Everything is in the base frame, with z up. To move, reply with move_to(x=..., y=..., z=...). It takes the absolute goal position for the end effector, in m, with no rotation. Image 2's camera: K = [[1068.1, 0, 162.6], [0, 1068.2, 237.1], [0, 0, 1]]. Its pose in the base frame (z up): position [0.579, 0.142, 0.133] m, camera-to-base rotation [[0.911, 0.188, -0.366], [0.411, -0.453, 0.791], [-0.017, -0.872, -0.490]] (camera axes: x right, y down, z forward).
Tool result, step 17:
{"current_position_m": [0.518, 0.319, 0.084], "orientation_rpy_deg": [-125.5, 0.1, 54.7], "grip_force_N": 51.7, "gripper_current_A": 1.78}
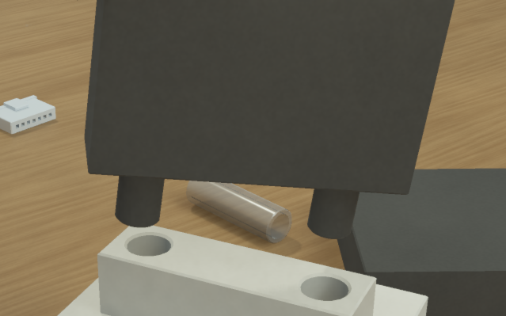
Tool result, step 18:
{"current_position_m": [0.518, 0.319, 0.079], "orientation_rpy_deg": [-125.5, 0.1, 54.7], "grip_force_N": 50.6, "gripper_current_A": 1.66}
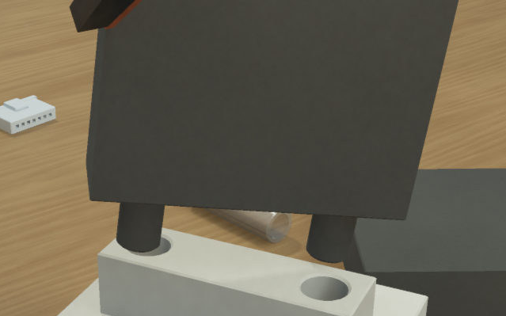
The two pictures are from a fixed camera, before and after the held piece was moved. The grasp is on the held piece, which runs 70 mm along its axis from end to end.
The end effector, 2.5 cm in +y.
move_to(x=0.518, y=0.344, z=0.079)
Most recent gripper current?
1.66 A
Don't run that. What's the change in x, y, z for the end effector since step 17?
[0.000, 0.000, -0.005]
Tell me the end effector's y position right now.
0.319 m
